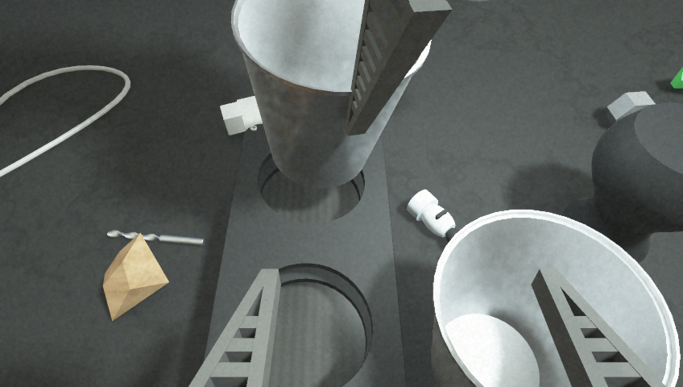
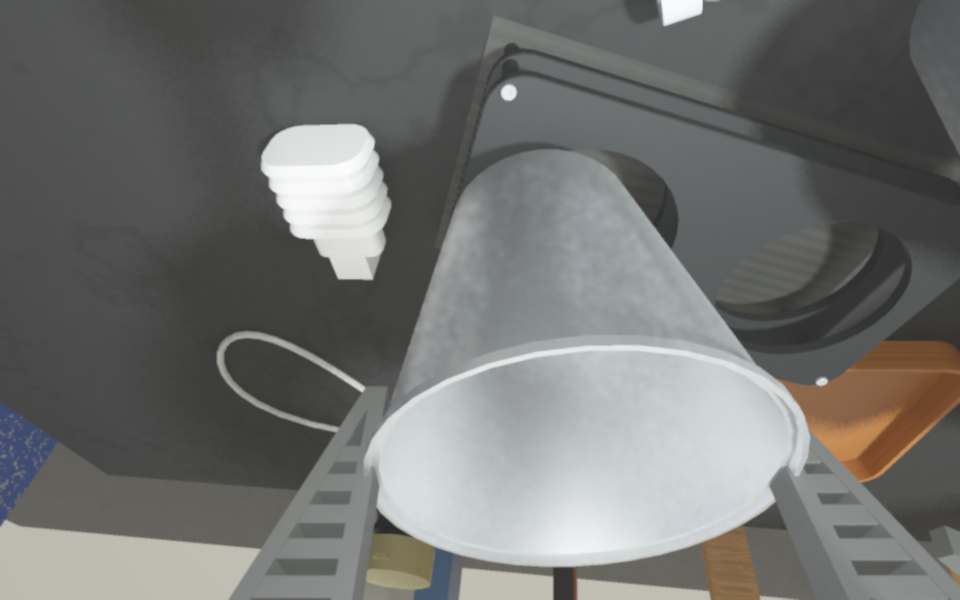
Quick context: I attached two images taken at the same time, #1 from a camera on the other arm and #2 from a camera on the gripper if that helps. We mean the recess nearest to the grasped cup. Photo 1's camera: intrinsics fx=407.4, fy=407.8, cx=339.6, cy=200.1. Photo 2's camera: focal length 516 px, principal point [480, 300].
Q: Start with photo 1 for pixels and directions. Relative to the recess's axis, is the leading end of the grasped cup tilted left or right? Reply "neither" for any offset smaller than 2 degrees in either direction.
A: neither
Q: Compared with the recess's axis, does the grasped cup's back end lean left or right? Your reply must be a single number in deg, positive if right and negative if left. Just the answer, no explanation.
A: 0.9
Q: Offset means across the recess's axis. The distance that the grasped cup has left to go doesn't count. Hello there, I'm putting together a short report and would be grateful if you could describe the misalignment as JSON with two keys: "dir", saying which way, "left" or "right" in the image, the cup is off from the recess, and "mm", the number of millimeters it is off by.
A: {"dir": "right", "mm": 3.0}
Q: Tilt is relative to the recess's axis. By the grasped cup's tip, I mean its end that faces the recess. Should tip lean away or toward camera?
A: toward
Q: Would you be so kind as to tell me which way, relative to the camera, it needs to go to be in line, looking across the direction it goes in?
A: Toward the camera
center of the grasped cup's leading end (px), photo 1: [319, 148]
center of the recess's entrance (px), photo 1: [311, 178]
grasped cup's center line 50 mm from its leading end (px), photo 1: [326, 81]
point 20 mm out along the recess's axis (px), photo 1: [313, 154]
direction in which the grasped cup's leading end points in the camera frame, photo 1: [-0.11, 0.52, 0.85]
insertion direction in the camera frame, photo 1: [-0.10, 0.58, 0.81]
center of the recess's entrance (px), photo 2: [580, 236]
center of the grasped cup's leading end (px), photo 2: [540, 232]
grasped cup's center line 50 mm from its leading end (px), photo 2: [559, 358]
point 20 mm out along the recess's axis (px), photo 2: [585, 275]
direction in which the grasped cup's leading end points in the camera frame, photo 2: [0.00, -0.69, 0.73]
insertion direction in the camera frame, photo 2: [0.07, -0.68, 0.73]
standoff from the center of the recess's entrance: 9.1 mm
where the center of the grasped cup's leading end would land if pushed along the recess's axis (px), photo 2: [540, 215]
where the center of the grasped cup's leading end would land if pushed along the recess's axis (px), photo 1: [318, 158]
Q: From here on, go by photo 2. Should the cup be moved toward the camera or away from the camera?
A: away from the camera
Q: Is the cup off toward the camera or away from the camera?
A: toward the camera
